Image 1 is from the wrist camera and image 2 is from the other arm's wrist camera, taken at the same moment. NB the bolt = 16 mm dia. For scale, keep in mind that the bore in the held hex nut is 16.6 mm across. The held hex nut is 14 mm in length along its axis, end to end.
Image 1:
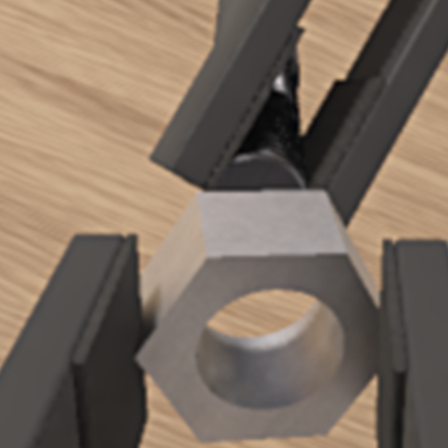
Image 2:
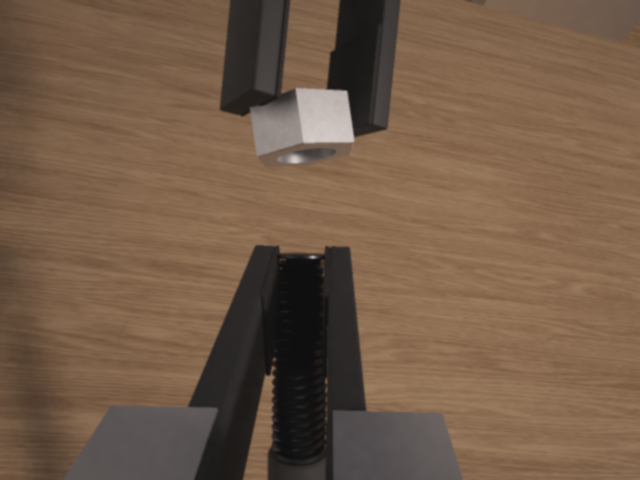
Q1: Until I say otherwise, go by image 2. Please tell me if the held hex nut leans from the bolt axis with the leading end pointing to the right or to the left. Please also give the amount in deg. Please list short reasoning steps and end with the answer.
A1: Leading end at [307, 155]
10 mm back along its center line: [301, 120]
If it were straight, that would be at [307, 119]
The difference has a component of 5.6 px to the left
At about 3.6 px/mm, that's 5.6 / 3.6 = 1.6 mm
Its rear end leans asin(1.6 / 10) = 9° that way, so its leading end points to the right
Answer: right, 9 deg
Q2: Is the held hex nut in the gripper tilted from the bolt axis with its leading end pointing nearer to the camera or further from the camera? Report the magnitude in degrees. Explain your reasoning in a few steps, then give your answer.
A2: If it were straight, the held hex nut would be seen about 101° from end-on
It's seen about 102° from end-on
Its rear end leans 102 - 101 = 1° further from the camera, so its leading end points nearer to the camera
Answer: nearer, 1 deg
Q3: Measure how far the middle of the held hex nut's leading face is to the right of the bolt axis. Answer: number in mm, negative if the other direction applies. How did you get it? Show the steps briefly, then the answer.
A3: Leading end at [307, 155], bolt at [301, 253]
Gap along the axis ≈ 27.3 mm
Pushed straight on, it lands at [305, 254]
Its miss has a component of 4.6 px to the right
Scale that way ≈ 3.56 px/mm
Offset = 4.6 / 3.56 = 1.3 mm
Answer: 1.3
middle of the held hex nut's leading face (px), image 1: [254, 282]
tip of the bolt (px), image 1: [255, 204]
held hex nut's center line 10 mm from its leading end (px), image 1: [266, 332]
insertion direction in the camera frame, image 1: [-0.03, -0.43, 0.90]
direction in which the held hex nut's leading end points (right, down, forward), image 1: [-0.16, -0.51, 0.85]
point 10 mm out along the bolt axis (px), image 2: [301, 218]
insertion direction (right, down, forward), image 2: [-0.01, 1.00, 0.01]
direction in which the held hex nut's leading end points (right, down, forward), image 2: [0.14, 0.99, 0.00]
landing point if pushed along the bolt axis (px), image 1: [254, 188]
